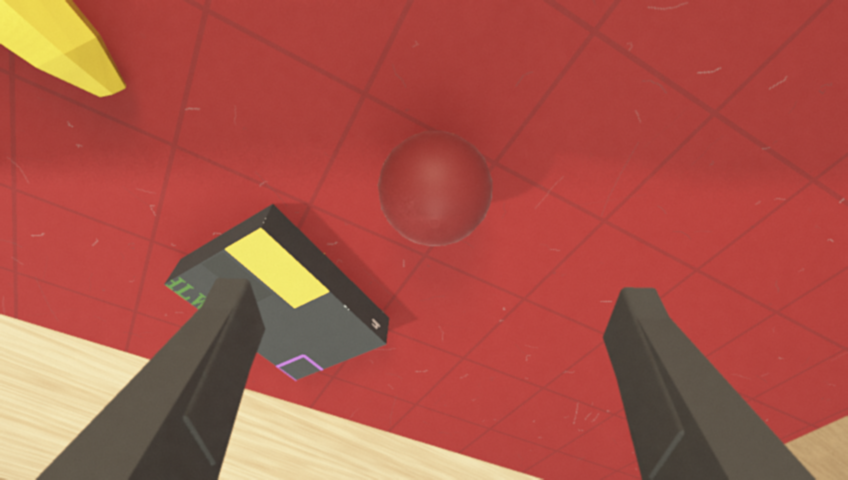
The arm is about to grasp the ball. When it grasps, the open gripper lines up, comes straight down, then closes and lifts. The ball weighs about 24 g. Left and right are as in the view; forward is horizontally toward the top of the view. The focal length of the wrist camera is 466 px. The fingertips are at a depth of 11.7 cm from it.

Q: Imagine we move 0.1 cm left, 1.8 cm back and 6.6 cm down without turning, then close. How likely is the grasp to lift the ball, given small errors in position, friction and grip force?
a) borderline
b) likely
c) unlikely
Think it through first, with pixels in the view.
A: Open fingertips: (317, 210) and (546, 215)
Their height above the table: 2.4 cm
Way in: clear.
The fingers overlap it by 1.9 cm from their tips.
Width at the pads: 4.1 cm
Once gripped, the pads press on it about 10° from head-on.
Weight: about 24 g
Center of mass: (435, 189), 0.9 cm horizontally from the middle of where it's gripped
The pads can hold that.
Answer: b

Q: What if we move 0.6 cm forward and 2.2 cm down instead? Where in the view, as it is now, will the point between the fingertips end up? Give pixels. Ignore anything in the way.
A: (434, 236)

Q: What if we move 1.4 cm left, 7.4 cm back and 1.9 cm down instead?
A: (395, 402)
